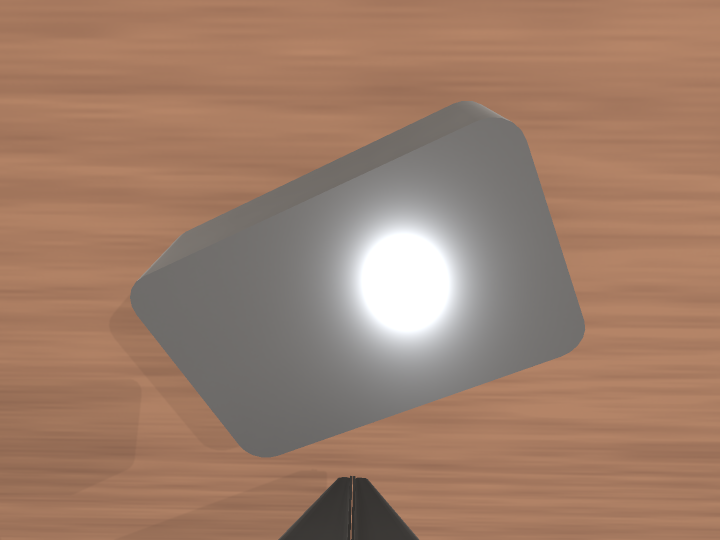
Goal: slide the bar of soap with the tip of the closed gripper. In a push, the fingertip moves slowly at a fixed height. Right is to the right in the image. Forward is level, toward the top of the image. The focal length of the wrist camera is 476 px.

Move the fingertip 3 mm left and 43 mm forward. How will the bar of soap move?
It slides, and turns clockwise by about 15° (seen from above).

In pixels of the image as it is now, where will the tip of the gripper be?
(337, 354)

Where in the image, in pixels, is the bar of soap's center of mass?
(360, 290)

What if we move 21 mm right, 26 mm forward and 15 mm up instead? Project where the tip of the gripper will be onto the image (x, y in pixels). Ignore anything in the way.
(444, 460)
